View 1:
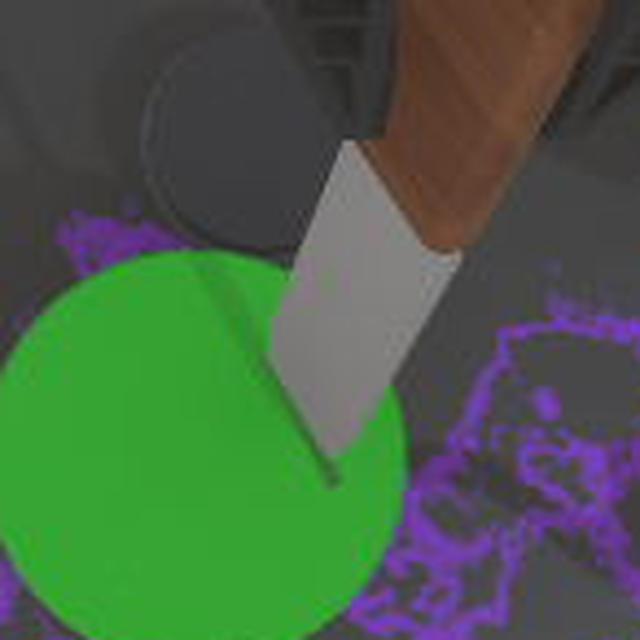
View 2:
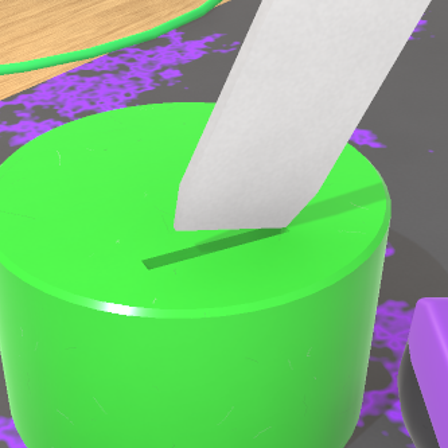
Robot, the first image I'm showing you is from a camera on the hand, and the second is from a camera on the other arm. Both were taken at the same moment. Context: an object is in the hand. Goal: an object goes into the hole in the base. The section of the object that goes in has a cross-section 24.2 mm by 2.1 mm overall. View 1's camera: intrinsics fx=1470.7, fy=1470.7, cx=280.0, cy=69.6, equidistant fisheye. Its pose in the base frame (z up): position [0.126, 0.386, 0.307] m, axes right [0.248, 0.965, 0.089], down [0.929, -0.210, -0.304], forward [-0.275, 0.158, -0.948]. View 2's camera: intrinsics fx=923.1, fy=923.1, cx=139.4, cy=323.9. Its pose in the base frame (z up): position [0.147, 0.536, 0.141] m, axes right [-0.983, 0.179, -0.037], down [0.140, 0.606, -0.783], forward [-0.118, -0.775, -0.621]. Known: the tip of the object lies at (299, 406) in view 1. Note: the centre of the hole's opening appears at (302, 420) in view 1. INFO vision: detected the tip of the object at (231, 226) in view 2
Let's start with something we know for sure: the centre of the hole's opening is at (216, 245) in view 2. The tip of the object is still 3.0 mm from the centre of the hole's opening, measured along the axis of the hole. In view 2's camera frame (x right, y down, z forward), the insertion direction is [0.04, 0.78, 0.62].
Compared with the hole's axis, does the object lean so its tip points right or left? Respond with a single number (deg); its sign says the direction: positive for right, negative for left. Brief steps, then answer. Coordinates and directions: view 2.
Tip at (231, 226)
30 mm back along its center line: (314, 67)
If it were straight, that would be at (236, 42)
The difference has a component of 78.4 px right
At about 7.38 px/mm, that's 78.4 / 7.38 = 10.6 mm
Its rear end leans asin(10.6 / 30) = 21° that way, so its tip points left
Answer: -21
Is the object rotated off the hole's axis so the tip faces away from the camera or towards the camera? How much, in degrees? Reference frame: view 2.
7 deg away
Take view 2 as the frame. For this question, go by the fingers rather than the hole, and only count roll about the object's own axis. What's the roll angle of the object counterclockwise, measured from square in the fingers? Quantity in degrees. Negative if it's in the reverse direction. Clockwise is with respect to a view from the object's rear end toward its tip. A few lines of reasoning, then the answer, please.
Across its tip, its midline runs from (174, 228) to (284, 225)
Square in the fingers, that would run from (170, 205) to (291, 248)
So it's rolled about 30° counterclockwise
Answer: +30
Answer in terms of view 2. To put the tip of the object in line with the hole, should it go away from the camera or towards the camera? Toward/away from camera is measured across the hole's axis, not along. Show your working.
Tip at (231, 226), hole at (216, 245)
Gap along the axis ≈ 3.0 mm
Pushed straight in, it lands at (230, 242)
Its miss has a component of 3.2 px away from the camera
Scale that way ≈ 3.46 px/mm
Offset = 3.2 / 3.46 = 0.9 mm
Answer: Towards
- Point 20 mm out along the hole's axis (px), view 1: (316, 411)
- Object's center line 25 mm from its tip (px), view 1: (333, 336)
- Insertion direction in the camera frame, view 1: [-0.09, 0.30, 0.95]
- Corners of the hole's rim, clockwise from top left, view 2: (141, 260), (281, 222), (290, 231), (148, 270)
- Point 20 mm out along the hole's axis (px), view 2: (218, 131)
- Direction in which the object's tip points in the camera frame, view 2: [-0.31, 0.65, 0.70]
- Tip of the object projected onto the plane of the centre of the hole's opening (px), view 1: (297, 408)
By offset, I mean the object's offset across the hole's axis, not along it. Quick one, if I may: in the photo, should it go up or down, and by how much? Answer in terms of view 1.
Down, 2.2 mm
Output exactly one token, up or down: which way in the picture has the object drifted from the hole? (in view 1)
up
